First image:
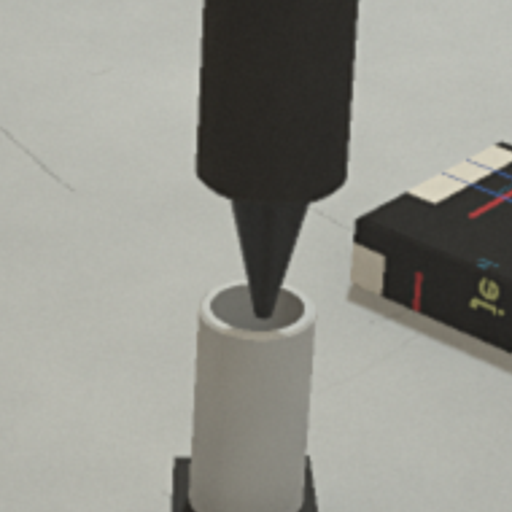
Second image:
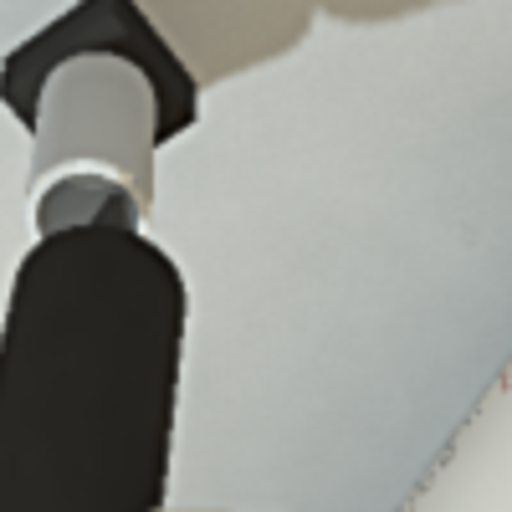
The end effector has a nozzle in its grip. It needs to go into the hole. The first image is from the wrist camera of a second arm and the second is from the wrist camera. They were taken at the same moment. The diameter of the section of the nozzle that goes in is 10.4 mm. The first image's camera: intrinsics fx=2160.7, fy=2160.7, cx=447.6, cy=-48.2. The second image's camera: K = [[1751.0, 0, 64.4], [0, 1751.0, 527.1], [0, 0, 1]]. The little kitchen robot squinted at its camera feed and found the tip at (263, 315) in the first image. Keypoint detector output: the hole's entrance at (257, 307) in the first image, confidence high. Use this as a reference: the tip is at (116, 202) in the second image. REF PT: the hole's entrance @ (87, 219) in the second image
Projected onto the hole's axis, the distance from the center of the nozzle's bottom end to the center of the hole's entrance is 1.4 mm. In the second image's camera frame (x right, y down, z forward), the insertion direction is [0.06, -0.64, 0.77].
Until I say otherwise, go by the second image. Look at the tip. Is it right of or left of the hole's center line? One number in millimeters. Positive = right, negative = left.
3.0
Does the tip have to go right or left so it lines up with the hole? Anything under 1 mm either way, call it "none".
Left
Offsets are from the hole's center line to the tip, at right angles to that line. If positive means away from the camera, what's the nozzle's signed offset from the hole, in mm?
-3.1 mm
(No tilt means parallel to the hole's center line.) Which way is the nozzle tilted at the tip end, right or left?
Right
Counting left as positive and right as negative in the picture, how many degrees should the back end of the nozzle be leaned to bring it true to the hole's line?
-3°
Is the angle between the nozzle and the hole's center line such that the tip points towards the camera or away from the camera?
Towards
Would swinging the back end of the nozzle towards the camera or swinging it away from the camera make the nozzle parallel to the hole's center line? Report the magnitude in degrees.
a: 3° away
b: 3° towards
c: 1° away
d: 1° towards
b
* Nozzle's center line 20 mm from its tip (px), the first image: (272, 155)
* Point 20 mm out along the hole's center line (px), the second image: (78, 320)
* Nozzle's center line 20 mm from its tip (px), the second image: (97, 311)
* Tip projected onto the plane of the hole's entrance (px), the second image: (116, 196)
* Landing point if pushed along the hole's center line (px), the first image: (262, 325)
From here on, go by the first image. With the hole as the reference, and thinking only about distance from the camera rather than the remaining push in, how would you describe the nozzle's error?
Closer to the camera than the target
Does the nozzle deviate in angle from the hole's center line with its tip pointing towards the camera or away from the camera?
Towards
